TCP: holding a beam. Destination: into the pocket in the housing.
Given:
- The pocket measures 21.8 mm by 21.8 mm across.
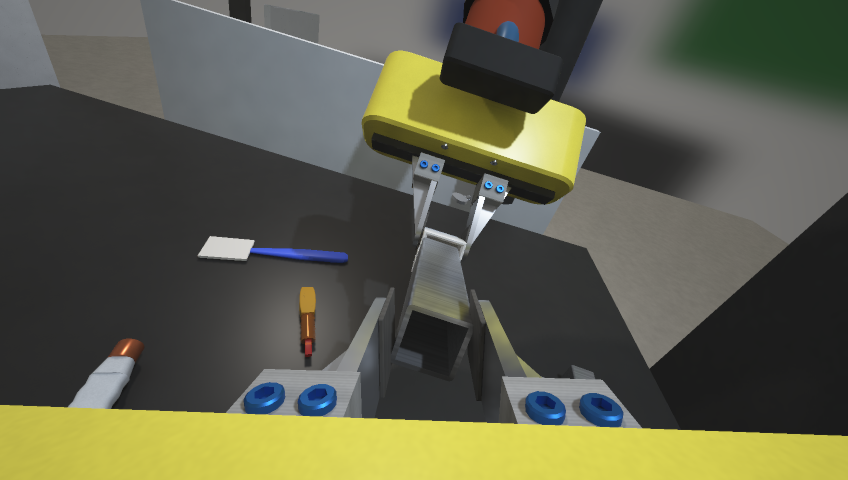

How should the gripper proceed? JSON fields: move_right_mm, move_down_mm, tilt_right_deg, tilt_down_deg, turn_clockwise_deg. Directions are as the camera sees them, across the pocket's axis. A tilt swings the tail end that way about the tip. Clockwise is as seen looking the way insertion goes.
{"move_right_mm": 2.7, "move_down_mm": 2.7, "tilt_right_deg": 2, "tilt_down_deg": -7, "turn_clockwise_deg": -1}
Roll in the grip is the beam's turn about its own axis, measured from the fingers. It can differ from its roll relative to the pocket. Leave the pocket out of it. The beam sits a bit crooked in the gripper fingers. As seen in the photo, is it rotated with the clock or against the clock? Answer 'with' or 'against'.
with
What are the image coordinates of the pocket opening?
(438, 257)
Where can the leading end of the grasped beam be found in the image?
(435, 259)
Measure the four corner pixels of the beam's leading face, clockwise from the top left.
(423, 236), (458, 248), (446, 281), (412, 269)
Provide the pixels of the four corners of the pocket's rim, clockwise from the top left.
(427, 235), (461, 246), (450, 279), (416, 269)
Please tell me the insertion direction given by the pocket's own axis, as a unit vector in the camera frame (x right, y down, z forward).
[0.01, -0.12, 0.99]
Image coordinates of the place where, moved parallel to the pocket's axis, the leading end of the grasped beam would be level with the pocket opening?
(434, 253)
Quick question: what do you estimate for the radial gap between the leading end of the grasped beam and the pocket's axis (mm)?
4
